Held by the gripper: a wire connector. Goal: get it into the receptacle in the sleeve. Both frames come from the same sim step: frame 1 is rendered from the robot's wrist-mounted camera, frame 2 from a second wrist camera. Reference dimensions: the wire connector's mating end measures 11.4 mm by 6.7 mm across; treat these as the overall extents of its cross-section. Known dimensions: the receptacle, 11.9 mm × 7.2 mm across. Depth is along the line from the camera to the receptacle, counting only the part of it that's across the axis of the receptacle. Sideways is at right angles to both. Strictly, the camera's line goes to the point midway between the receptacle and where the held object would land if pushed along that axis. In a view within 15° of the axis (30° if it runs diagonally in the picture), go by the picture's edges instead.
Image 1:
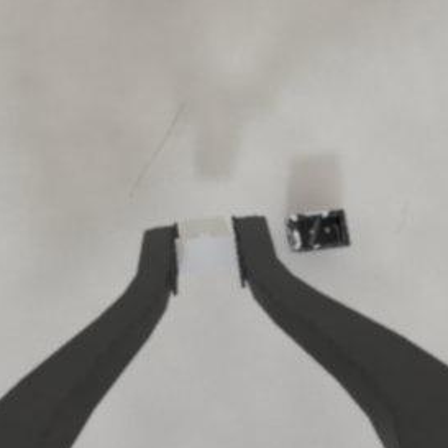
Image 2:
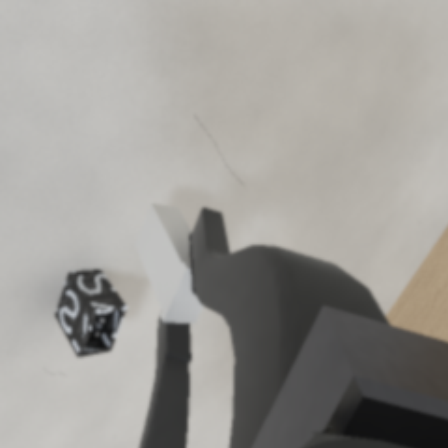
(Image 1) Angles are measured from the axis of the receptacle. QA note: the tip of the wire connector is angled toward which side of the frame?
Left
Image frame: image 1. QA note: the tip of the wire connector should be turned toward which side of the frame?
Right
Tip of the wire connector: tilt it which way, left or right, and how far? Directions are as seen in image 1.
4.0° to the right
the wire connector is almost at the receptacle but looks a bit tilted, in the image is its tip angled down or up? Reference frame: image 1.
its tip is angled up.
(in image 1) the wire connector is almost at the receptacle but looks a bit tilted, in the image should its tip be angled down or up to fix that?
its tip should be angled down.
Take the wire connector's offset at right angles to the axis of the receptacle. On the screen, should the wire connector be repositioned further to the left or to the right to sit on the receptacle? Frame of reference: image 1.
It should be repositioned further to the right.
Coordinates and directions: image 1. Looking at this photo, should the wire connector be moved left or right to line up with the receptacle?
It should be moved right.
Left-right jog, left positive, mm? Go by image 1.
-31.2 mm
